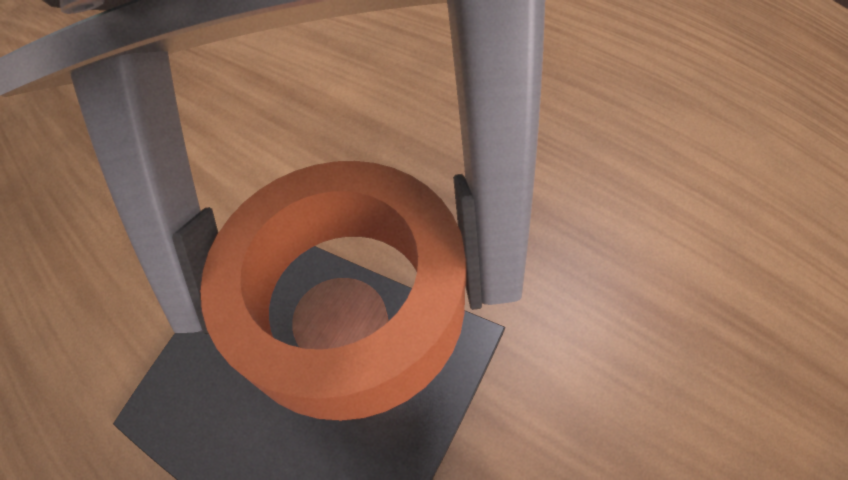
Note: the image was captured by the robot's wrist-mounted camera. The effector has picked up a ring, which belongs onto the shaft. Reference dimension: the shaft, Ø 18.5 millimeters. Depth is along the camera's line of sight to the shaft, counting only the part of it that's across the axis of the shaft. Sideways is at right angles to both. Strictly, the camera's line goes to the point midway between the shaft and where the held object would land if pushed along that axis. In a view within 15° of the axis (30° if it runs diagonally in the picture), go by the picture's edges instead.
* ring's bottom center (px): (344, 302)
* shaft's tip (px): (338, 319)
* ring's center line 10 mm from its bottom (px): (330, 272)
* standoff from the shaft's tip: 13 mm
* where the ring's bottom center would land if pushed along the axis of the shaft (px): (356, 335)

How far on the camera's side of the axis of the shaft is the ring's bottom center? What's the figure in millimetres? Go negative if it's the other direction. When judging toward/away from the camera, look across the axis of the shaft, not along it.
4

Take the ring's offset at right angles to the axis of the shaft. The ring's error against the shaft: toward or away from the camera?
Toward

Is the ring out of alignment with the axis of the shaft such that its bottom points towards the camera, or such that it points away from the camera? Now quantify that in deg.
away, 0.2°
